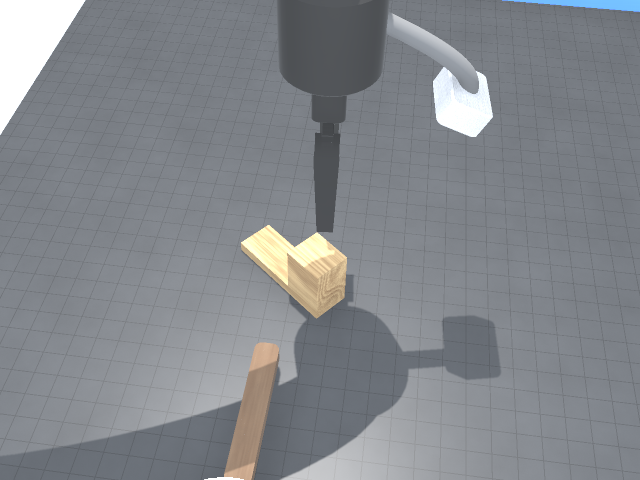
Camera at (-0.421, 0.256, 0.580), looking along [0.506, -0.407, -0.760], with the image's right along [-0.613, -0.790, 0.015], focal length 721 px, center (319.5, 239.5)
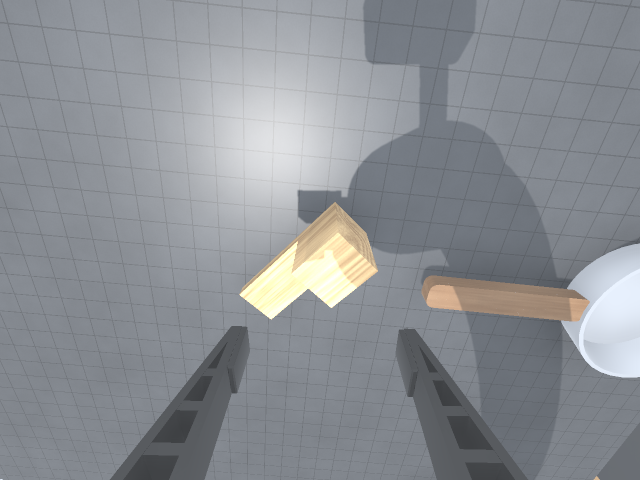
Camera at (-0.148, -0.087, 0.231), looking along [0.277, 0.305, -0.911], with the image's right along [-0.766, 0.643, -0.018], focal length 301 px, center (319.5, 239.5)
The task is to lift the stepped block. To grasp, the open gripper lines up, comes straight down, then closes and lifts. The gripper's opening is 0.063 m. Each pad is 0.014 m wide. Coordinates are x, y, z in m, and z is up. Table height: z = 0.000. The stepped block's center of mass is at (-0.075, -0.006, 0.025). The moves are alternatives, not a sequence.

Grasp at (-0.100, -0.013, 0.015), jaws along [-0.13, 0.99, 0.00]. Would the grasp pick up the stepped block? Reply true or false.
true

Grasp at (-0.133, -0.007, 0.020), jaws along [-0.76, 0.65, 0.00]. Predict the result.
A finger hits the stepped block on the way in.

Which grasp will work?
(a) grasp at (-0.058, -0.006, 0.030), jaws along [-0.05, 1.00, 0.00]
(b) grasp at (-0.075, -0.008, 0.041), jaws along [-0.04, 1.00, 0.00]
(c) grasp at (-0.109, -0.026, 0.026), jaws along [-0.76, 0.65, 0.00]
(b)

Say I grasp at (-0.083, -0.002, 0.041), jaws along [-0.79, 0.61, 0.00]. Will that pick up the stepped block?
No

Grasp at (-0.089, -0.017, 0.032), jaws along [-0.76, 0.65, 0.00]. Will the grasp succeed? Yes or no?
No

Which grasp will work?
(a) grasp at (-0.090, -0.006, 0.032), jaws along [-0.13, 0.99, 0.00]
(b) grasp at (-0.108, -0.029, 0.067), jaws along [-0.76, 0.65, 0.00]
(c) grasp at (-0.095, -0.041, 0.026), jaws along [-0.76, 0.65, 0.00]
(a)

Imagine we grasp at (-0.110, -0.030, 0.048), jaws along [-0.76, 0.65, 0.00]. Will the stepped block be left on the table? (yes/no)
yes
